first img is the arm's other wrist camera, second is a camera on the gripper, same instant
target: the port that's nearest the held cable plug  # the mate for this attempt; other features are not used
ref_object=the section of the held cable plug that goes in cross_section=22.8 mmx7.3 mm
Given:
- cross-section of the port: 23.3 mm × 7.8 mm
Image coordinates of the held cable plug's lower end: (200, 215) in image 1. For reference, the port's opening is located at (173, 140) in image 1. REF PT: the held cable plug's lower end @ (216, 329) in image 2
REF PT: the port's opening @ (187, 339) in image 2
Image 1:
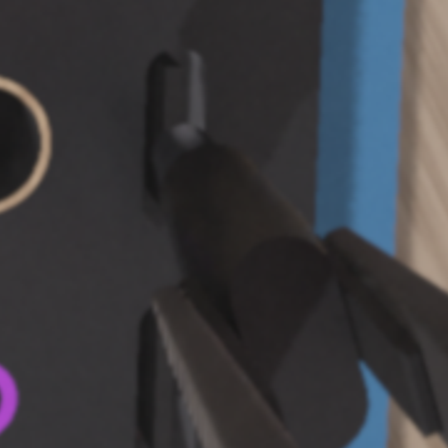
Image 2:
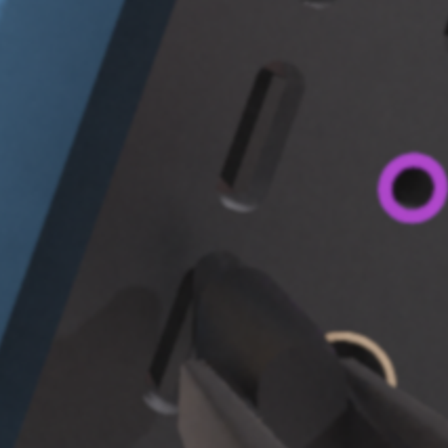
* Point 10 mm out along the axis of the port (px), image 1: (200, 170)
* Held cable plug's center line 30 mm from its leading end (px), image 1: (292, 337)
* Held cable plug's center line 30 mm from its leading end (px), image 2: (293, 432)
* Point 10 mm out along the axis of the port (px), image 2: (204, 367)
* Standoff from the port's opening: 9.6 mm
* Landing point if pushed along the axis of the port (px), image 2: (198, 303)
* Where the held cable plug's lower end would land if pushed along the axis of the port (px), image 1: (174, 184)

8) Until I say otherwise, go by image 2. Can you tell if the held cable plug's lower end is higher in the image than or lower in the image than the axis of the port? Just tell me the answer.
Higher

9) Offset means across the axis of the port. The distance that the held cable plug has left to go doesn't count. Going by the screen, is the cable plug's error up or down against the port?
The error is up on the screen.

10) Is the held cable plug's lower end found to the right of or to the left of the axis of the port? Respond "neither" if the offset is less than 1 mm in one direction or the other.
Right

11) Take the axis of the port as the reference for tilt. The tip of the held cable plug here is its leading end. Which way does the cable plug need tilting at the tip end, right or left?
Right

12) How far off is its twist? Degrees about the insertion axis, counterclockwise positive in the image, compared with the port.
+18

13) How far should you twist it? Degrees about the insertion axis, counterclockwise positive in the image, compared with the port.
-18

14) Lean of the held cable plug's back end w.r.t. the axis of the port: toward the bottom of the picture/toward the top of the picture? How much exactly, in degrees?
Down, 1°

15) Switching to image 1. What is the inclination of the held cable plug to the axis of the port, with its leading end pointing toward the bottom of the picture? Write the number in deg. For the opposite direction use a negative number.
0
